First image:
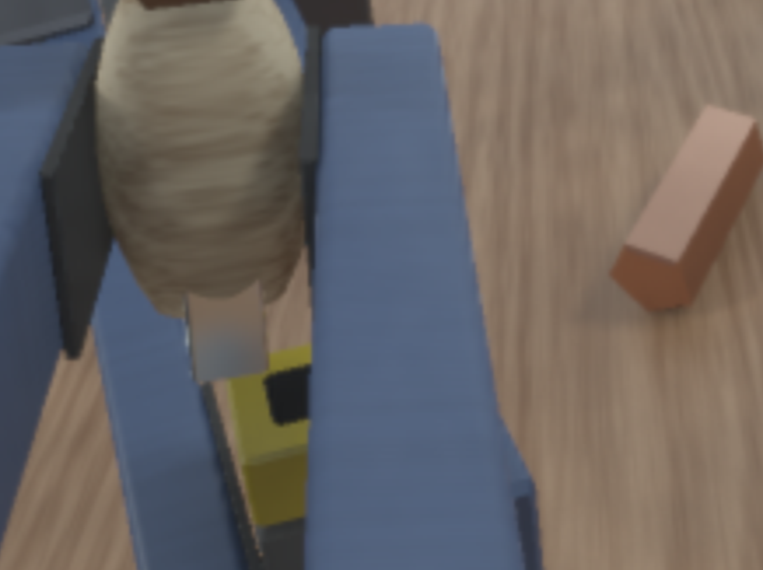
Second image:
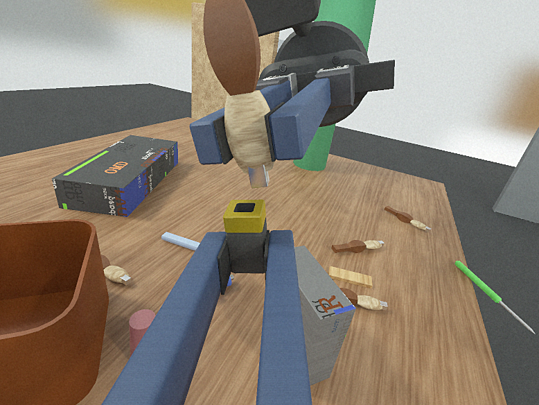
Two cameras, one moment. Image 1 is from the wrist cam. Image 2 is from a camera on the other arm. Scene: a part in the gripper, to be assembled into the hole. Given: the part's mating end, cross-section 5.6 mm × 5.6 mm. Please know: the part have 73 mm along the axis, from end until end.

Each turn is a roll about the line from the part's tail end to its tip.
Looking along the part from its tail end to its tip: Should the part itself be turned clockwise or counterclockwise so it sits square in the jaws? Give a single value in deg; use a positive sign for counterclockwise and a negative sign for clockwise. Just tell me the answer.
-11
